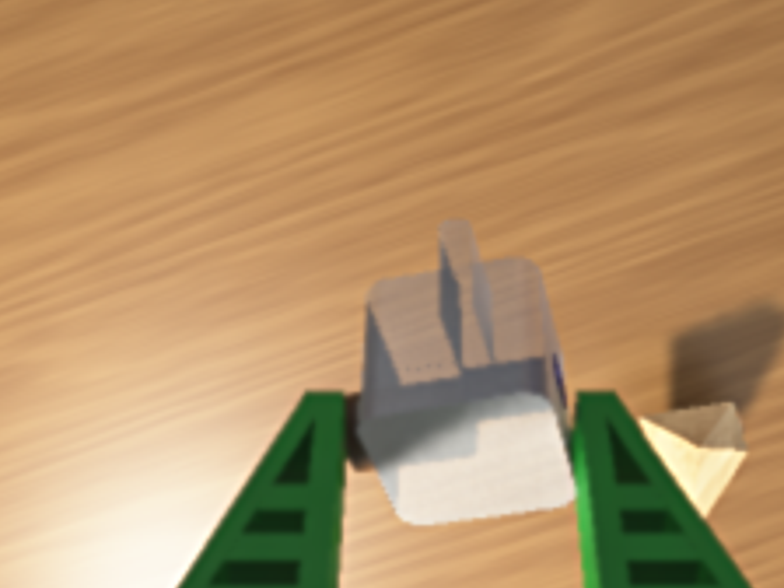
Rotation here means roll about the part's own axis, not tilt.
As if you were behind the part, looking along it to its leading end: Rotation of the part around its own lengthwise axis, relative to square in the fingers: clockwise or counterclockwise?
Counterclockwise
